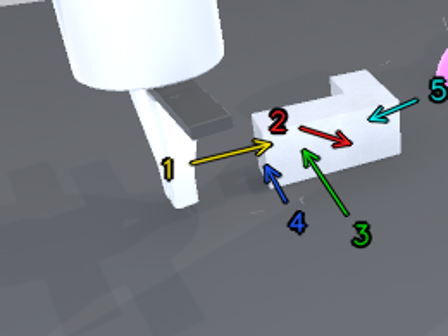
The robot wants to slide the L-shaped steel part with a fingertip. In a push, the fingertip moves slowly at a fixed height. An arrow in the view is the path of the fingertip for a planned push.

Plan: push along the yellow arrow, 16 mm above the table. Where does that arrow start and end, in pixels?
From (192, 163) to (269, 144)

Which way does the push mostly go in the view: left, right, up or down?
right

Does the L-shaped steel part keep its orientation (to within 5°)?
Yes.
